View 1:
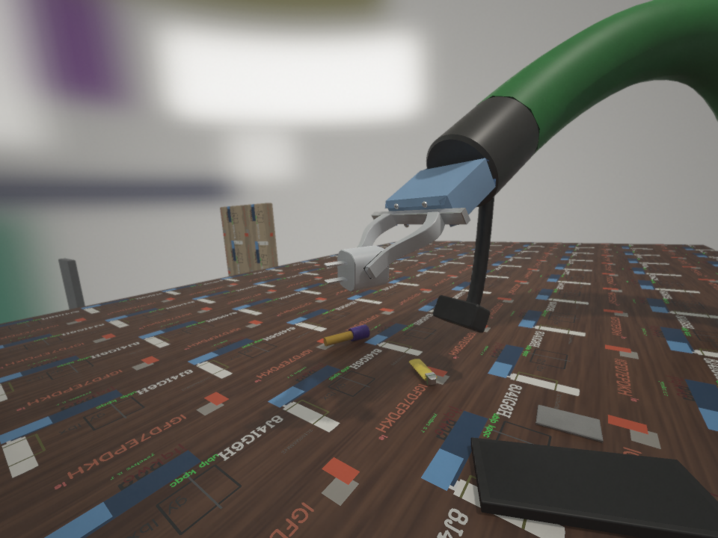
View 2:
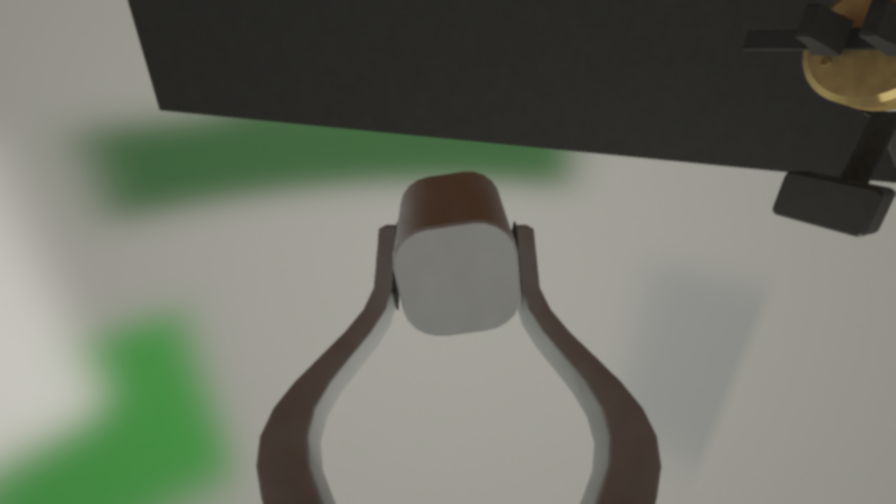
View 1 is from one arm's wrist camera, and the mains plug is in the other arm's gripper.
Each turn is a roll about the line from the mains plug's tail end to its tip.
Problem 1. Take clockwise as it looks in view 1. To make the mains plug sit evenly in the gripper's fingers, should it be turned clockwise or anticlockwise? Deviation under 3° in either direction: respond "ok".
anticlockwise

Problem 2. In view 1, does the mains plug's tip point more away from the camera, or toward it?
toward
